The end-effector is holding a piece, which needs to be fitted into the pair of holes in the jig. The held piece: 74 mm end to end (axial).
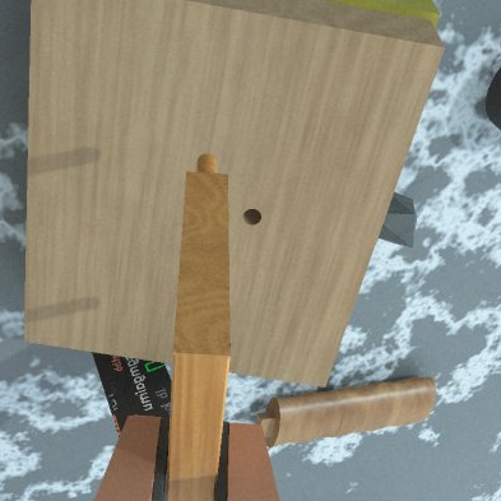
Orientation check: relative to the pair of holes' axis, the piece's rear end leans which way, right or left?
right

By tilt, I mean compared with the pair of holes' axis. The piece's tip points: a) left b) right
a

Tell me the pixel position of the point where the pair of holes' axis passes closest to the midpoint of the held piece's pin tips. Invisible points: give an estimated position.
[235, 320]

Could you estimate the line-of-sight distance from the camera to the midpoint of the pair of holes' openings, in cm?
22.0 cm

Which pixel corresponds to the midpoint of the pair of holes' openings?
[236, 285]

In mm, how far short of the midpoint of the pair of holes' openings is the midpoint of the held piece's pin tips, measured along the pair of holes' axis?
15.9 mm

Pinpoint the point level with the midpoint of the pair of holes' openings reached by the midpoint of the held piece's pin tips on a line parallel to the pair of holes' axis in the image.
[203, 210]

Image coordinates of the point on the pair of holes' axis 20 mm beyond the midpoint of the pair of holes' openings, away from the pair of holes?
[235, 330]

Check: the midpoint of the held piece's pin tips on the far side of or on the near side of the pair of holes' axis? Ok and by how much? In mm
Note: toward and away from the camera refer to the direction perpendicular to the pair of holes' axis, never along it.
near side, 22.3 mm

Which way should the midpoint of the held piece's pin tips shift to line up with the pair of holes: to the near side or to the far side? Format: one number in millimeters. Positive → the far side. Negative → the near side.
22.3

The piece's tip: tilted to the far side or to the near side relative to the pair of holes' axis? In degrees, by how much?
far side, 0.8°

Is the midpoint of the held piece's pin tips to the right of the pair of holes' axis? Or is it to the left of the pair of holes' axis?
left

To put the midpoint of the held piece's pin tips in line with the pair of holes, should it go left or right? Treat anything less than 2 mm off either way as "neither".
right

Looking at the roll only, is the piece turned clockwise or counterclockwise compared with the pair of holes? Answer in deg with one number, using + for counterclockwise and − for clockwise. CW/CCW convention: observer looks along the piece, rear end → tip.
5.6

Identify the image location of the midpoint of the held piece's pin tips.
[201, 244]

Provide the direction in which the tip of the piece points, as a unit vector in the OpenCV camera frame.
[0.02, -0.64, 0.77]
